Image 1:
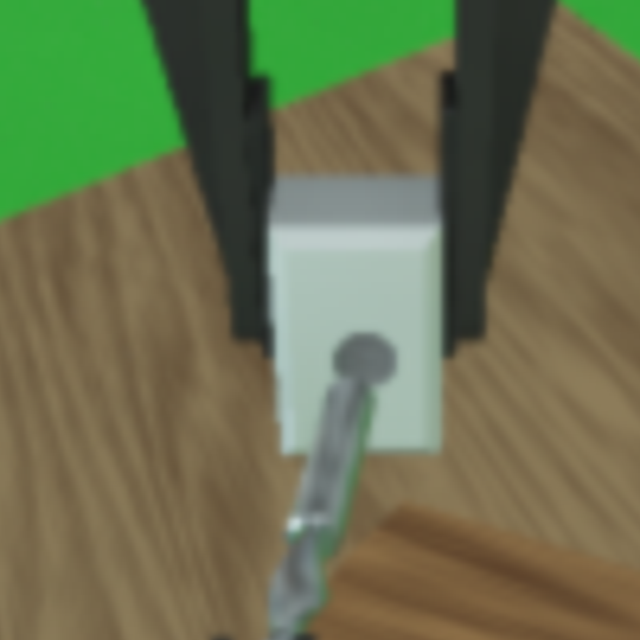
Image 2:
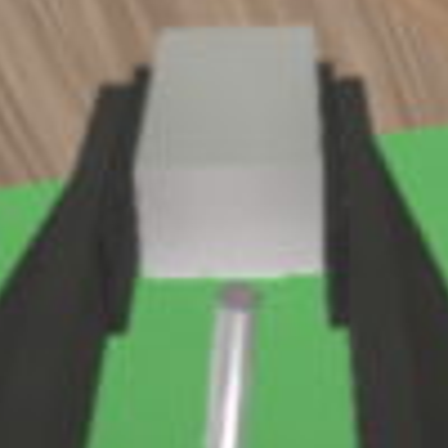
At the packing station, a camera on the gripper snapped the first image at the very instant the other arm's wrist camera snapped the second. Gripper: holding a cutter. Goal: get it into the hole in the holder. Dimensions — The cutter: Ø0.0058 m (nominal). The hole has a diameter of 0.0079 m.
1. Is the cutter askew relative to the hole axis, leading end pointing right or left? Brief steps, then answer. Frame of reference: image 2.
Leading end at [239, 292]
20 mm back along its center line: [228, 410]
If it were straight, that would be at [244, 409]
The difference has a component of 16.3 px left
At about 7.48 px/mm, that's 16.3 / 7.48 = 2.2 mm
Its back end leans asin(2.2 / 20) = 6° that way, so its leading end points right
=> right

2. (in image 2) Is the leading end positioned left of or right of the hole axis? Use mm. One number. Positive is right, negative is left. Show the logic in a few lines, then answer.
Leading end at [239, 292], hole at [246, 195]
Gap along the axis ≈ 12.8 mm
Pushed straight in, it lands at [235, 210]
Its miss has a component of 11.3 px left
Scale that way ≈ 8.12 px/mm
Offset = 11.3 / 8.12 = 1.4 mm
=> -1.4

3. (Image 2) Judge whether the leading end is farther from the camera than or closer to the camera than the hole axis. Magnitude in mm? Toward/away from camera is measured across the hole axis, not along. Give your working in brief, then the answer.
Image 2: leading end at [239, 292], hole at [246, 195]
Image 1: leading end at [351, 397], hole at [365, 361]
Let g be the gap along the axis, d the offset away from image 2's camera, and s the offset to the right in image 2
s ≈ -1.4 mm
In image 2 it looks 12.0 mm out along the axis: 0.81 g - 0.59 d = 12.0
In image 1 it looks 4.0 mm out along the axis: 0.51 g + 0.86 d = 4.0
Solving: g = 12.7 mm, d = -2.9 mm
=> closer, 2.9 mm

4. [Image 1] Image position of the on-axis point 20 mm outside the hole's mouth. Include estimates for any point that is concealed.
[361, 455]

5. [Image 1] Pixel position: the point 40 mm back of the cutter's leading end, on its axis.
[292, 626]

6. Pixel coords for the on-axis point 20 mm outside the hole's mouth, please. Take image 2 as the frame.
[251, 320]

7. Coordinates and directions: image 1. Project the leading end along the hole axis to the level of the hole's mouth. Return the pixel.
[354, 339]

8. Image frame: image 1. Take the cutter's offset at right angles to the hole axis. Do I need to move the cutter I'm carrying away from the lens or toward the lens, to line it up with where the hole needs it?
I need to move it away from the lens.

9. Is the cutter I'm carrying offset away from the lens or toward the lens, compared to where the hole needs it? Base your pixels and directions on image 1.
It's offset toward the lens.
